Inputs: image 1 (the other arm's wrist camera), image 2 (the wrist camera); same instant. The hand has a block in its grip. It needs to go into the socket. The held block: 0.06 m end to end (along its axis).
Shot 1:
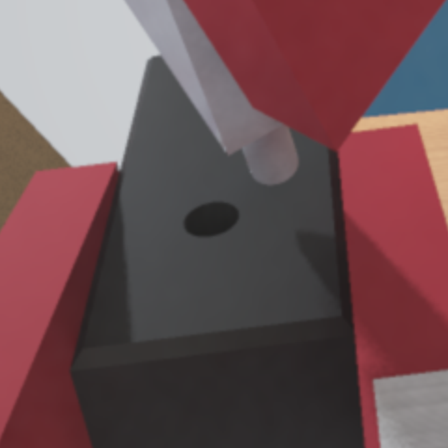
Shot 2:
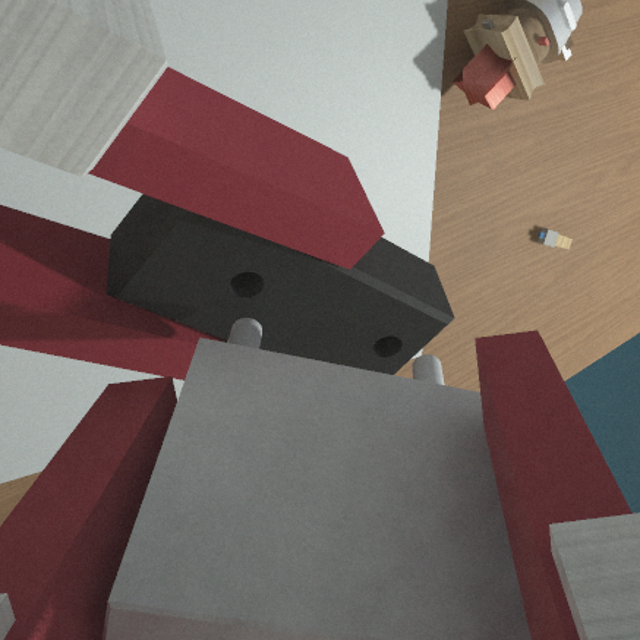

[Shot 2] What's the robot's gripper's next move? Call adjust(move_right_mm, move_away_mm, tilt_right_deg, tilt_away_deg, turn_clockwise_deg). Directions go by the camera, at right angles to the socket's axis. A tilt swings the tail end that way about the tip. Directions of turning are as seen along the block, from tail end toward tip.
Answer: adjust(-1.7, -1.9, 9, 16, 25)
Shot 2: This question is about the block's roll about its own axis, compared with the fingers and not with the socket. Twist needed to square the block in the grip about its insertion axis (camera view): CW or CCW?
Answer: CCW
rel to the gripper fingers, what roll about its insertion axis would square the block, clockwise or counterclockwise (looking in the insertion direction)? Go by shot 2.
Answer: counterclockwise
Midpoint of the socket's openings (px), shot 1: (219, 134)
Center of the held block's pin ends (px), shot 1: (212, 80)
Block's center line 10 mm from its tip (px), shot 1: (189, 18)
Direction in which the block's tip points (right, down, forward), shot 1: [0.17, 0.72, 0.67]
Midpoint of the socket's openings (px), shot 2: (321, 317)
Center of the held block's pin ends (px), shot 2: (338, 347)
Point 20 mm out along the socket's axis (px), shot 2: (341, 409)
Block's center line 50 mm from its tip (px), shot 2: (326, 590)
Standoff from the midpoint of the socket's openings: 5.7 mm
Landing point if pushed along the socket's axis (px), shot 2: (333, 323)
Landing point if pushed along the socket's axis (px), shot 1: (220, 122)
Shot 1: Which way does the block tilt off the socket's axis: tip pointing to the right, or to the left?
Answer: Right
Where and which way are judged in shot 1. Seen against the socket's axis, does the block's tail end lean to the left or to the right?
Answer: Left
